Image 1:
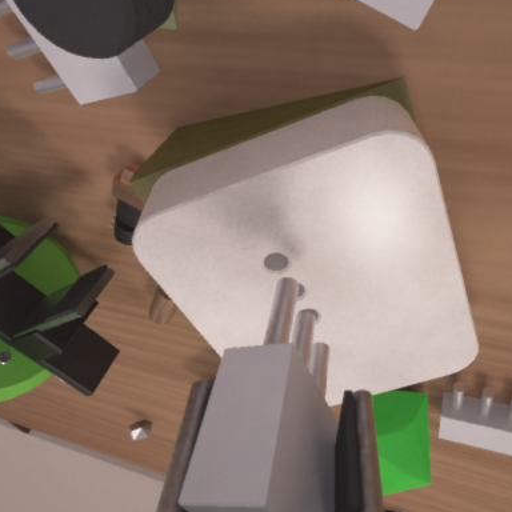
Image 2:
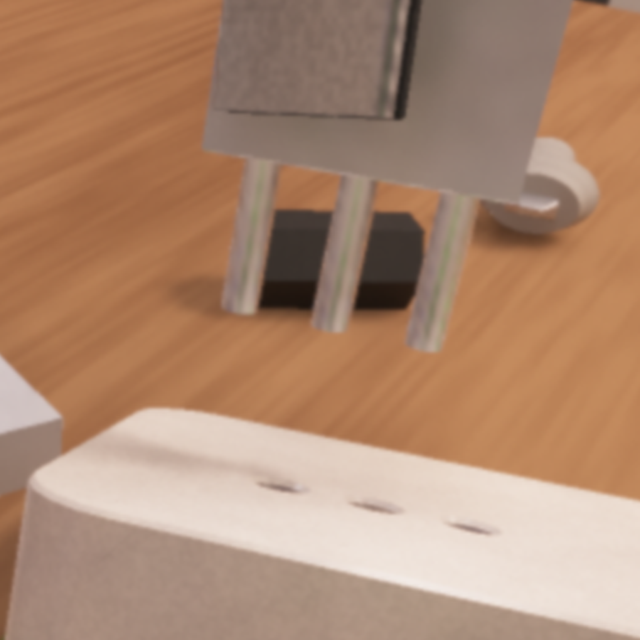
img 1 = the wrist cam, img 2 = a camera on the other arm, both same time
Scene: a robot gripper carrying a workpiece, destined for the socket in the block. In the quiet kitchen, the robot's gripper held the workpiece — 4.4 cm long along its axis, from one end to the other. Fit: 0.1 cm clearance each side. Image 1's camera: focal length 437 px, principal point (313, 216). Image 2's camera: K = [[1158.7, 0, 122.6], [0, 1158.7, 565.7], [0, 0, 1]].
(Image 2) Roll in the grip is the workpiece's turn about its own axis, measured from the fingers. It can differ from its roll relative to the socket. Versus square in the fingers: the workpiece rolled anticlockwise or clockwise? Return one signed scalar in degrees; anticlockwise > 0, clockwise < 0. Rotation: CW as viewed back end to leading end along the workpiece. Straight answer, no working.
21

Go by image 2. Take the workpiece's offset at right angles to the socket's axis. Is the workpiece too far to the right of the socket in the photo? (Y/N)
N

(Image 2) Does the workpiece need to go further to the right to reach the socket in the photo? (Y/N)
Y

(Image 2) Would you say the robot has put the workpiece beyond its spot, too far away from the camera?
Yes

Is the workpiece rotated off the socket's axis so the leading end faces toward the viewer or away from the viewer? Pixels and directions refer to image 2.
away

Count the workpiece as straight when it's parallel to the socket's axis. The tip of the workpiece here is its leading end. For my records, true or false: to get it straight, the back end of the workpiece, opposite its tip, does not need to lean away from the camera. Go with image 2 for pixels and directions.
False

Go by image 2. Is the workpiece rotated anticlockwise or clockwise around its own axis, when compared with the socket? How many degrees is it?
clockwise, 3°

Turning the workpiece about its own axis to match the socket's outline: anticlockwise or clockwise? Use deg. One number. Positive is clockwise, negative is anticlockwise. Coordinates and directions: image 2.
-3
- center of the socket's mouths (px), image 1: (292, 292)
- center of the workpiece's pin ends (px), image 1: (305, 318)
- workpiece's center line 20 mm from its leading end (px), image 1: (292, 401)
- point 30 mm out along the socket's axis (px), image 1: (296, 387)
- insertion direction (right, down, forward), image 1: [-0.07, -0.59, 0.80]
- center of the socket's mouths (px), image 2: (372, 504)
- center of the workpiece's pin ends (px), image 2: (329, 327)
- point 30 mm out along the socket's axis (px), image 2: (430, 262)
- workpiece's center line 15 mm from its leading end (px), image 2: (354, 207)
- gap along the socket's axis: 20.0 mm
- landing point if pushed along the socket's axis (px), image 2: (296, 477)
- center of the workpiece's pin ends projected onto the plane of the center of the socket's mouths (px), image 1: (301, 260)
